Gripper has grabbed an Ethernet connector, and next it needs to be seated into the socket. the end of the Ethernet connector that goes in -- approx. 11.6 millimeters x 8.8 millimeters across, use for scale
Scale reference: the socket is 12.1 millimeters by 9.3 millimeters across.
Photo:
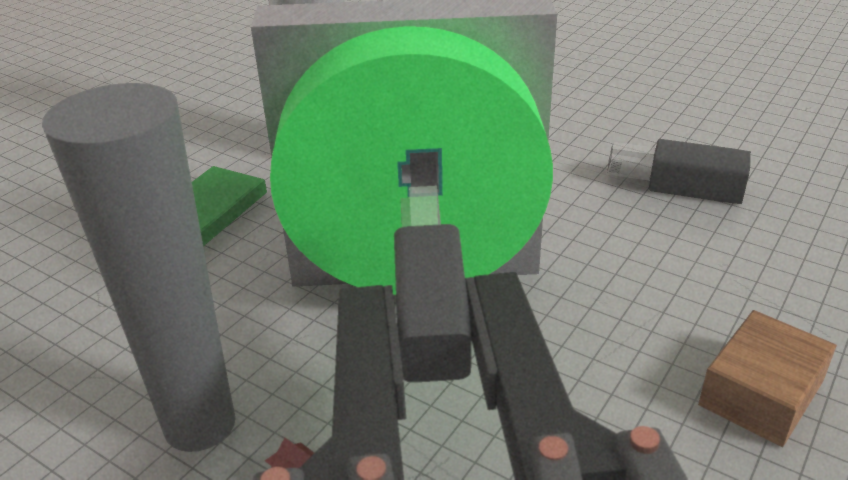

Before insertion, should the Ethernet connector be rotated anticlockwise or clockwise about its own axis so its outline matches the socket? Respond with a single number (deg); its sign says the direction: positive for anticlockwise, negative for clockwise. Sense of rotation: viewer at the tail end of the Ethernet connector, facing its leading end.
-1

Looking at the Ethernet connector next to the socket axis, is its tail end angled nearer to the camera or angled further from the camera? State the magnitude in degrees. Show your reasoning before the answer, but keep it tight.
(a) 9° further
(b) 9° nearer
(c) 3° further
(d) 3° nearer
Leading end at [423, 203]
30 mm back along its center line: [431, 298]
If it were straight, that would be at [430, 281]
The difference has a component of 17.3 px further from the camera
At about 3.6 px/mm, that's 17.3 / 3.6 = 4.8 mm
Its tail end leans asin(4.8 / 30) = 9° that way, so its leading end points nearer to the camera
So: a

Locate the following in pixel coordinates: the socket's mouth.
[424, 173]

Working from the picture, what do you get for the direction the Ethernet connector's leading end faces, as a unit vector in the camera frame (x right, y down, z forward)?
[-0.06, -0.71, 0.70]

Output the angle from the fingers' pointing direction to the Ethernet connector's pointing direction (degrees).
11°

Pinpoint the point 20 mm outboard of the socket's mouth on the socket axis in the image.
[428, 217]

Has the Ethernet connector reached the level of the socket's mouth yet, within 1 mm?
No

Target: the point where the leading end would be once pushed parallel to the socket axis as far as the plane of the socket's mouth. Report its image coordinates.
[421, 174]

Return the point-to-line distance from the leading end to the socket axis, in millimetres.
0.9 mm
